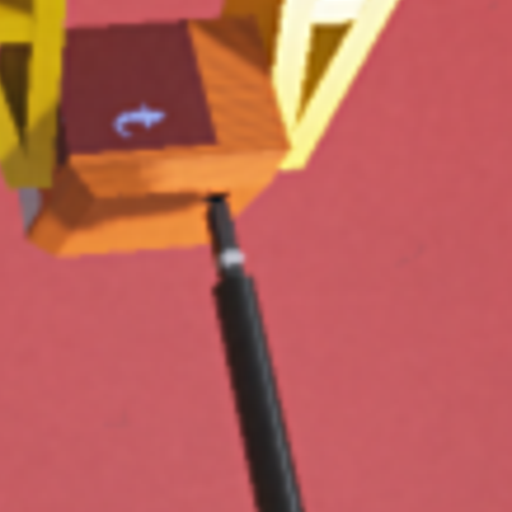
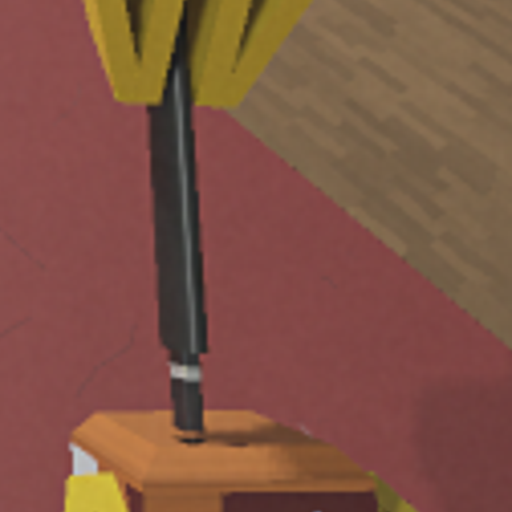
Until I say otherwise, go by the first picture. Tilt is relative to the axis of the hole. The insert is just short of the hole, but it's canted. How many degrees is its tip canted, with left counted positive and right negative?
-1.9°
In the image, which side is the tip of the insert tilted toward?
Right
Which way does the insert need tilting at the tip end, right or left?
Left
